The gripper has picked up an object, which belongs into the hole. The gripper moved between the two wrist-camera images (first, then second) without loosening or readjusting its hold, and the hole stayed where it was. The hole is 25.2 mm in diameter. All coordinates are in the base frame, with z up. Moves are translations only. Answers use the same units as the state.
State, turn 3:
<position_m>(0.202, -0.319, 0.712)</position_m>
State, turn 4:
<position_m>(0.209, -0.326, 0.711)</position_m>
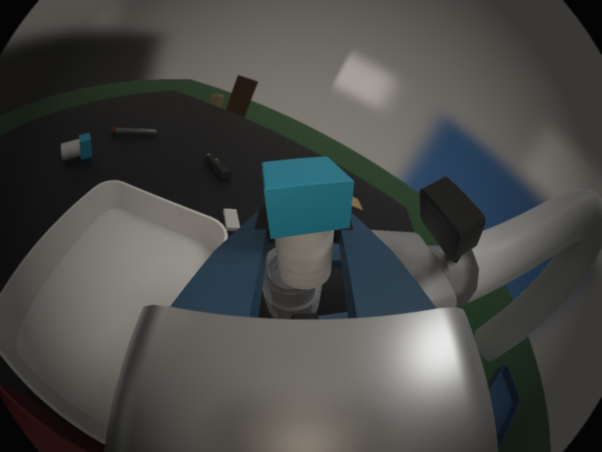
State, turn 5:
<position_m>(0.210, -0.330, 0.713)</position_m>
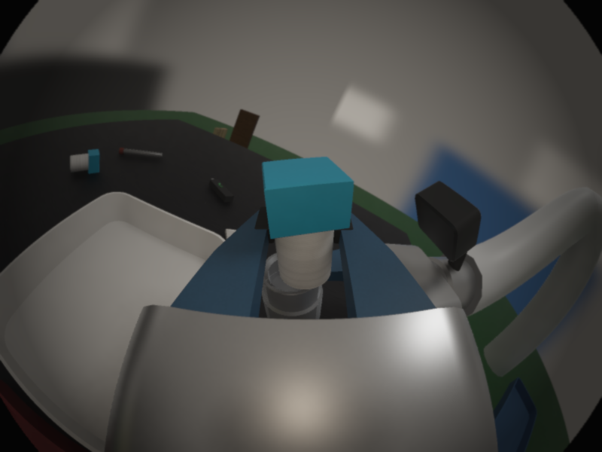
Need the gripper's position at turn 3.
(0.202, -0.319, 0.712)
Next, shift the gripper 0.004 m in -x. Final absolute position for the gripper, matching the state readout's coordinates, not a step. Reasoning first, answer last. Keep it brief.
Now at (0.210, -0.330, 0.713)
Move by (-0.004, 0.000, 0.000)
x: 0.210 - 0.004 = 0.206
y: -0.330 + 0.000 = -0.330
z: 0.713 + 0.000 = 0.713
Answer: (0.206, -0.330, 0.713)
